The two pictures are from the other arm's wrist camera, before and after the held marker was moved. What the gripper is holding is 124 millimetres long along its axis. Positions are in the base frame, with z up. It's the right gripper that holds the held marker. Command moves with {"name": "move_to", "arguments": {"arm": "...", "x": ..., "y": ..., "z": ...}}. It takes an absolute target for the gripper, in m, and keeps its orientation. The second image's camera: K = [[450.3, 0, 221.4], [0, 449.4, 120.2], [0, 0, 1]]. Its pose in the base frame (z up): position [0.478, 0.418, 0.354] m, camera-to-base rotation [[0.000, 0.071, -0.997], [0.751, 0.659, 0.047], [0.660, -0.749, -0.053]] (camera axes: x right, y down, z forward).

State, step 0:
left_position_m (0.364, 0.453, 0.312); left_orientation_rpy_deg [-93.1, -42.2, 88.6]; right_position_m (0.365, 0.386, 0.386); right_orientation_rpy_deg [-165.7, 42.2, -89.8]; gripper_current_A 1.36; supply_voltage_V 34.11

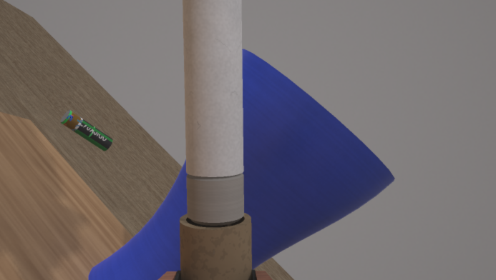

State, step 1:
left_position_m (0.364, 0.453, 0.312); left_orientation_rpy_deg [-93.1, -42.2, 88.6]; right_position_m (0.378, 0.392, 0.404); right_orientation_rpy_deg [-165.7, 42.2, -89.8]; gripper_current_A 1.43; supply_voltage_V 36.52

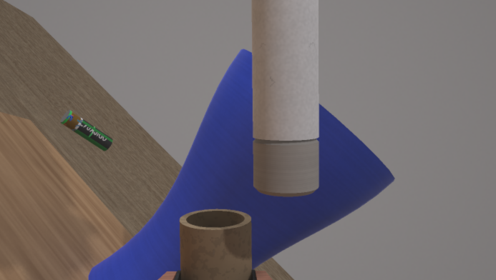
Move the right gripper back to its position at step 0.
{"name": "move_to", "arguments": {"arm": "right", "x": 0.365, "y": 0.386, "z": 0.386}}

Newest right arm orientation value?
[-165.7, 42.2, -89.8]

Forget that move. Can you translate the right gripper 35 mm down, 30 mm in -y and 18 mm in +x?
{"name": "move_to", "arguments": {"arm": "right", "x": 0.396, "y": 0.362, "z": 0.369}}
